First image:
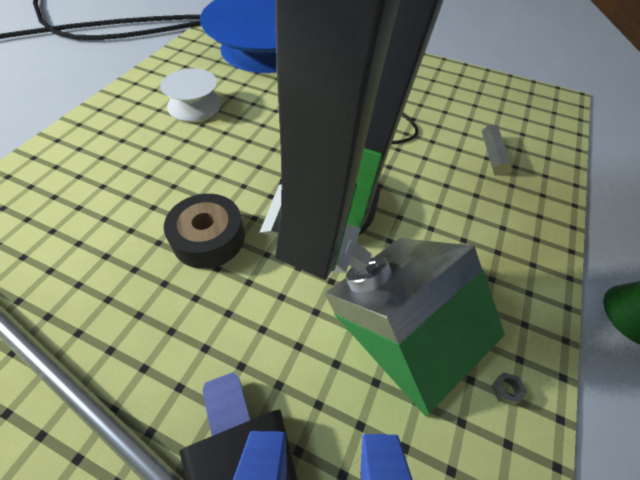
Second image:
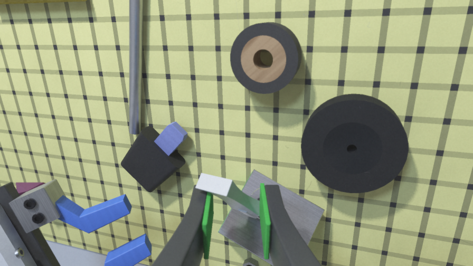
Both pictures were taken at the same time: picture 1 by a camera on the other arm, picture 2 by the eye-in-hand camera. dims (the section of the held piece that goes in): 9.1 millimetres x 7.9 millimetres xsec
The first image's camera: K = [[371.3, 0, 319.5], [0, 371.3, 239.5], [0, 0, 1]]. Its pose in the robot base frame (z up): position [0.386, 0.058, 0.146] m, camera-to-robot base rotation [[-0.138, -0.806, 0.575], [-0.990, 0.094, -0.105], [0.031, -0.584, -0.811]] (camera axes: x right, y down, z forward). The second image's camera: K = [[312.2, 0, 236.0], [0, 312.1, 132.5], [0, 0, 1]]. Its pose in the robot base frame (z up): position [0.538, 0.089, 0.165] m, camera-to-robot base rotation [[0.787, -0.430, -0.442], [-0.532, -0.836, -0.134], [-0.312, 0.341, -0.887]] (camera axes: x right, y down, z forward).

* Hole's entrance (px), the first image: [365, 268]
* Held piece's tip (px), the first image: [363, 260]
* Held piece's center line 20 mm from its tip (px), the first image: [323, 236]
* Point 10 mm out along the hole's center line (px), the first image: [356, 246]
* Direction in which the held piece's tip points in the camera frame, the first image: [0.73, 0.44, 0.52]
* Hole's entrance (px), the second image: [265, 203]
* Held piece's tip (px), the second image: [254, 210]
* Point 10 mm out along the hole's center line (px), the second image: [267, 201]
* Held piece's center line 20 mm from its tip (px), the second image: [236, 198]
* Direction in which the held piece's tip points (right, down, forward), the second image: [0.48, 0.46, 0.75]
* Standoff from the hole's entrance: 7 mm
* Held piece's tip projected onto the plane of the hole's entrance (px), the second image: [253, 211]
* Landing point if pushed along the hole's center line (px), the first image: [369, 275]
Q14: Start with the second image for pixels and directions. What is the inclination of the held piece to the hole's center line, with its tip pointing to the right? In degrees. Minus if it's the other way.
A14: 31
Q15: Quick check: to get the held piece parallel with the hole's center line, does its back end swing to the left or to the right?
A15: Right
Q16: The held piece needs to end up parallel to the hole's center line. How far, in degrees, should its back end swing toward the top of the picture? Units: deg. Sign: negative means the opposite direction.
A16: -13
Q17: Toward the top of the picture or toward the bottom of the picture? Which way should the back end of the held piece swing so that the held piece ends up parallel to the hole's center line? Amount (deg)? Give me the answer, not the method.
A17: 13° down
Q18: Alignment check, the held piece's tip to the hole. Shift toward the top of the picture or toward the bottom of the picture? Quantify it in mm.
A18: 4 mm up
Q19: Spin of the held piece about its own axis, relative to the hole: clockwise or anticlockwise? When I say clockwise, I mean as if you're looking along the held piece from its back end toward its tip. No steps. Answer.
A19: Anticlockwise
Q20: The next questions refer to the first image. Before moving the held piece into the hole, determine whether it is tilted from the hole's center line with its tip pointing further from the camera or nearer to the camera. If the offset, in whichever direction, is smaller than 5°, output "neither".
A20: Further
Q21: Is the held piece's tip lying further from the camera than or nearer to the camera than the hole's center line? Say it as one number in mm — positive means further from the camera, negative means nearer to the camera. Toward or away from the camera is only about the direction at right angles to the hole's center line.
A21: -8
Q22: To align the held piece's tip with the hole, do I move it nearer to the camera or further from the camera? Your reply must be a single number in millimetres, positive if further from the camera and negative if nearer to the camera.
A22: 8
